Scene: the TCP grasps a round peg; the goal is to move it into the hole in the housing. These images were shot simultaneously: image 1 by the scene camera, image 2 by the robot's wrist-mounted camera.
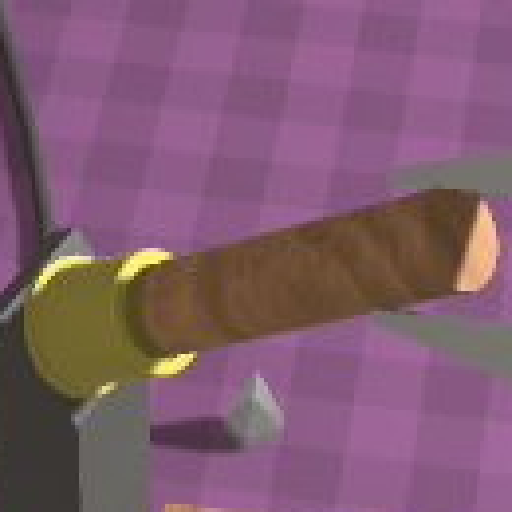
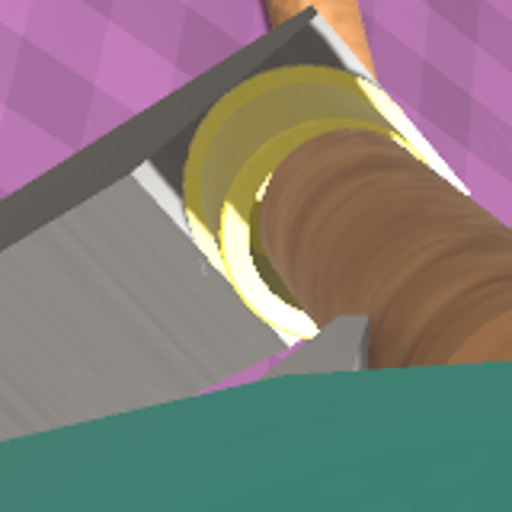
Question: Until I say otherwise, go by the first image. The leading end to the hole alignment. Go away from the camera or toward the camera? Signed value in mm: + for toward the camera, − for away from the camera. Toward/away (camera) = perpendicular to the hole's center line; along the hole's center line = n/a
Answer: -3.8
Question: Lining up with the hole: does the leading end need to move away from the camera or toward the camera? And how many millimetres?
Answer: 3.8 mm away
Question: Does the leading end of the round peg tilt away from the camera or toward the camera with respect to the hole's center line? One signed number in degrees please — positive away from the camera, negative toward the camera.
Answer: +1
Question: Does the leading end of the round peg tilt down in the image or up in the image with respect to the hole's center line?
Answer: down
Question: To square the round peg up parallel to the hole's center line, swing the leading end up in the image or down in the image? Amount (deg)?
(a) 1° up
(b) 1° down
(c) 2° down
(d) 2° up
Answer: d
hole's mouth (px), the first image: x=159, y=312
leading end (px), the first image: x=176, y=306
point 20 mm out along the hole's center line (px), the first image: x=229, y=299
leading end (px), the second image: x=348, y=217
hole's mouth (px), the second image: x=336, y=232
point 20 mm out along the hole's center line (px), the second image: x=366, y=278
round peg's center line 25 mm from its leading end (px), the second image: x=400, y=270
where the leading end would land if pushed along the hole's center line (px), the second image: x=335, y=199
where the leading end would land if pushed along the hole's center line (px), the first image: x=146, y=312
